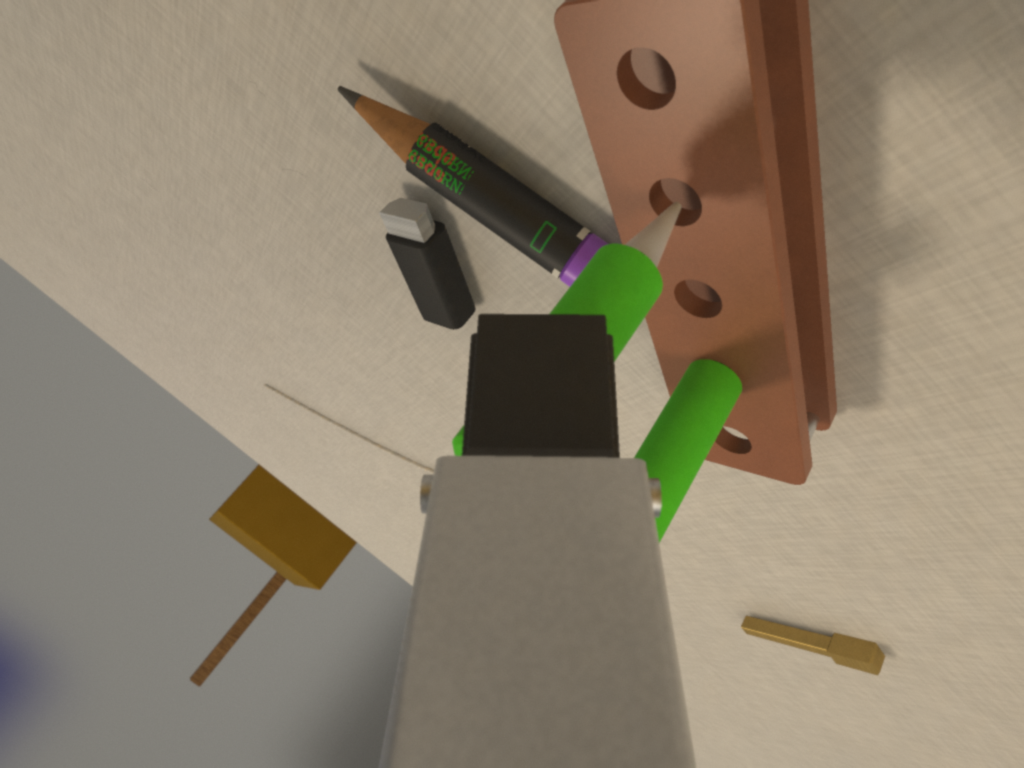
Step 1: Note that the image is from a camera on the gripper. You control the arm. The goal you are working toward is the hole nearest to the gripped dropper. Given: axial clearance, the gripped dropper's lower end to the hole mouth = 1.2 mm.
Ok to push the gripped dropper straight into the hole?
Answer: Yes. It's lined up and straight, so guide it straight in.
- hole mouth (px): (674, 202)
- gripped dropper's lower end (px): (677, 205)
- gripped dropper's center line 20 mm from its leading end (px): (632, 267)
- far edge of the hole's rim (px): (662, 219)
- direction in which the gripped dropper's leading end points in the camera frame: [0.54, -0.72, 0.44]
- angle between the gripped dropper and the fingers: 31.0°
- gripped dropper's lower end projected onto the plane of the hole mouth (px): (679, 202)
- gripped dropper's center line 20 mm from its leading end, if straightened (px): (632, 267)
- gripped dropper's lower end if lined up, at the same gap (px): (672, 206)
